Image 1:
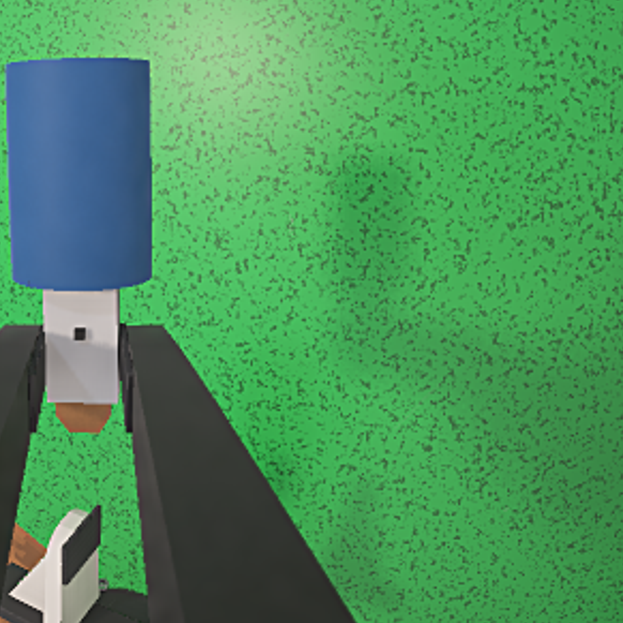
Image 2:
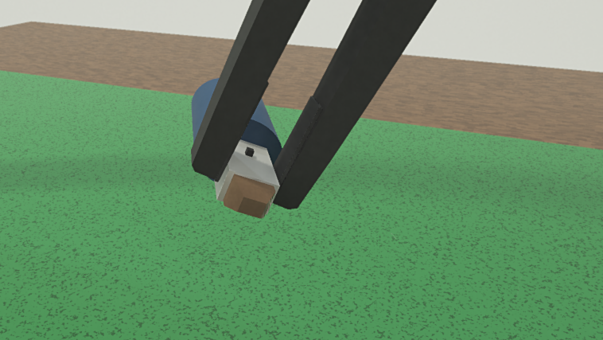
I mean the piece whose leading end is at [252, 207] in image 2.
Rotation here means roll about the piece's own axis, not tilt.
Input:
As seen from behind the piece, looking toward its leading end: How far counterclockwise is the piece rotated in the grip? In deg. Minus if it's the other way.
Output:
-5

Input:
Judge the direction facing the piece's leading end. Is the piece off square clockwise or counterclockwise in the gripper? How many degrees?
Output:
5° counterclockwise

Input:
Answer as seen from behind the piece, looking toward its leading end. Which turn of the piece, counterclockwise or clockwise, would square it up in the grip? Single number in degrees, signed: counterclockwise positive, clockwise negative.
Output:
5
